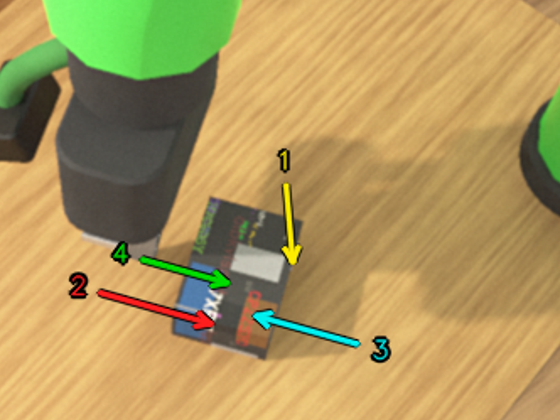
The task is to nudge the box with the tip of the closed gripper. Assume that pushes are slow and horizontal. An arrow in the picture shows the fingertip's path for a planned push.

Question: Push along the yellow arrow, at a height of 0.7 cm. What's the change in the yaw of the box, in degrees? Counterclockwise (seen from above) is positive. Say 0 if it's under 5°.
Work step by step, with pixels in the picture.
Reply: The push goes from (286, 185) to (292, 261).
In the picture, it goes mostly down.
The center of mass is at (237, 277). Projected to the push's height, it's at (236, 285).
The push's line passes right of the center of mass.
Pushing down, right of the center of mass, turns it clockwise.
Answer: -18
